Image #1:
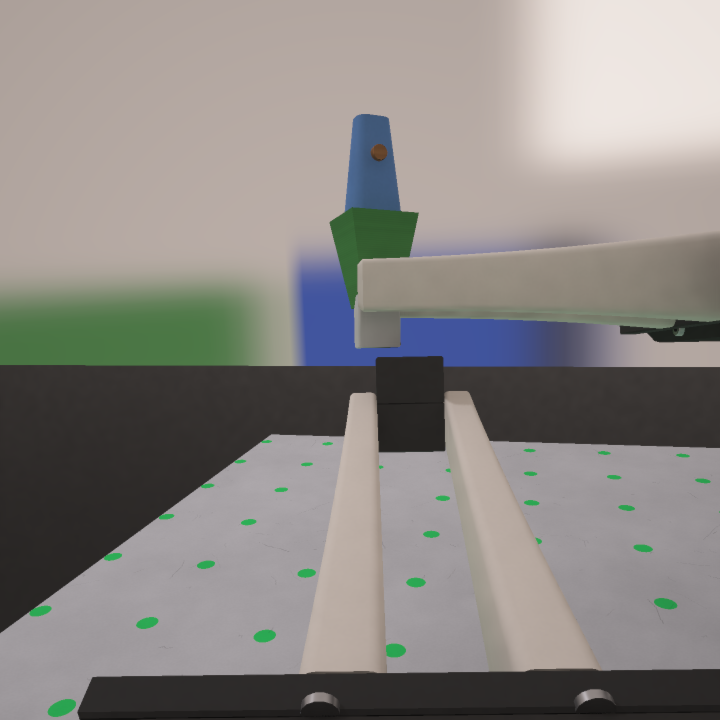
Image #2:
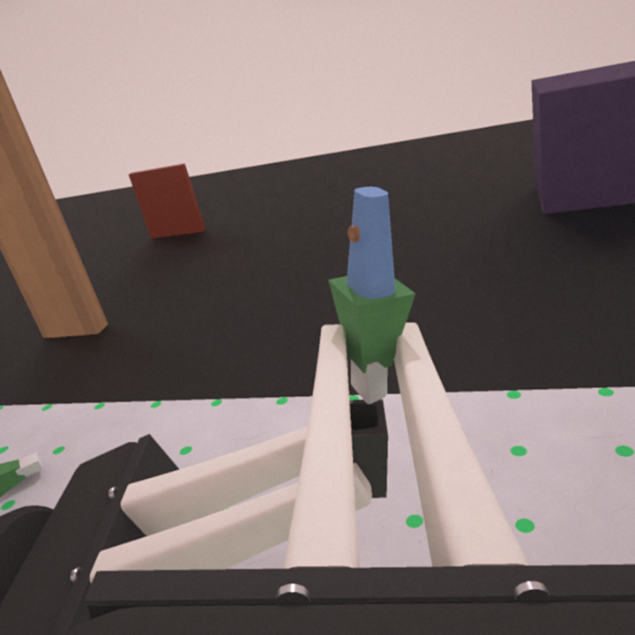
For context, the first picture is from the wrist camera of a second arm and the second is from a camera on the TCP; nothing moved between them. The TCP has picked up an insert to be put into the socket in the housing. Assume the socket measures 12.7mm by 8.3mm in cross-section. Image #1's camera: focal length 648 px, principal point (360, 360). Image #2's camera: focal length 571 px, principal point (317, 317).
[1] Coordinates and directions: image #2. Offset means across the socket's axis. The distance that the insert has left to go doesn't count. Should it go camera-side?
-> Yes.

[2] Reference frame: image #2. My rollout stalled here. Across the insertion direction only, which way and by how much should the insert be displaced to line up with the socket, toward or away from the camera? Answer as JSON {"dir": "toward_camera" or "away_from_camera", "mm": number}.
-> {"dir": "toward_camera", "mm": 8.6}

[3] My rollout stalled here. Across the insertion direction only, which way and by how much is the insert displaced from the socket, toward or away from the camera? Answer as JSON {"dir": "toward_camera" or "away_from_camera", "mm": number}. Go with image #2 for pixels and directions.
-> {"dir": "away_from_camera", "mm": 8.6}

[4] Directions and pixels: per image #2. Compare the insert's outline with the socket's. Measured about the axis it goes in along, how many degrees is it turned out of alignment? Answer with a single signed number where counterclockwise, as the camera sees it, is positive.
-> +23 degrees

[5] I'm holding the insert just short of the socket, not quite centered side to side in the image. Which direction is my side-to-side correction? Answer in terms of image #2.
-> Leftward.

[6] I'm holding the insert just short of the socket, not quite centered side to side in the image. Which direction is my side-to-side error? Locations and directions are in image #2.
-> Rightward.
